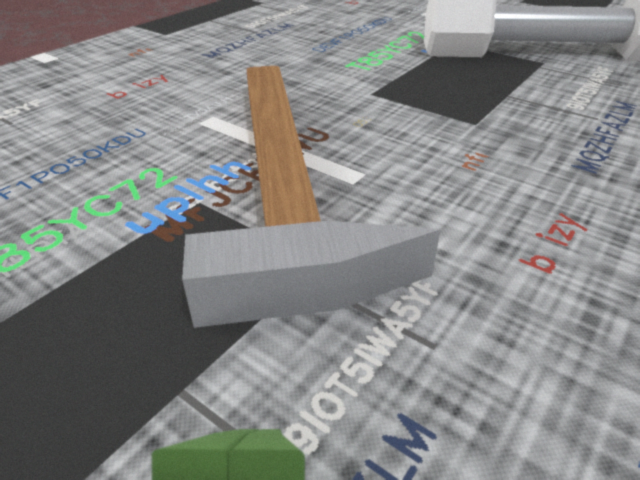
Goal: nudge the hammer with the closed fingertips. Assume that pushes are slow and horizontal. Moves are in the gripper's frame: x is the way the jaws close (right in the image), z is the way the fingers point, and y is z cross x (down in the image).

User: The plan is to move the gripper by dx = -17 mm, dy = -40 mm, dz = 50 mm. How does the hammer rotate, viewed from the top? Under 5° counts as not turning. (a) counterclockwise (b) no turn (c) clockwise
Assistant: c

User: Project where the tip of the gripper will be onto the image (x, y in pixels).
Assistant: (230, 284)

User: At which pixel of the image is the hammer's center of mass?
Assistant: (289, 250)
